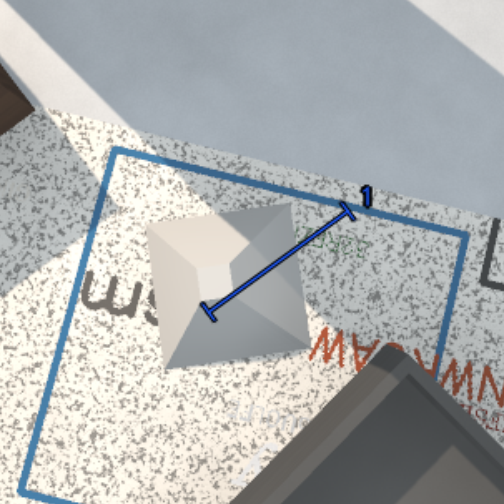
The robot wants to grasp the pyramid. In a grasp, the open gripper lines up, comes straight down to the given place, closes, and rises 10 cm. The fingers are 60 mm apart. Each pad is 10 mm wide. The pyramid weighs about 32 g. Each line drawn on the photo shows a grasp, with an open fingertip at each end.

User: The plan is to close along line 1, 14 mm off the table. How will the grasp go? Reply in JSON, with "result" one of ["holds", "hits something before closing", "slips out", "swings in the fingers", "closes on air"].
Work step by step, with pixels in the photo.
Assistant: Open fingertips: [208, 312] and [347, 211]
Way in: a finger hits the pyramid at [197, 308].
Answer: {"result": "hits something before closing"}
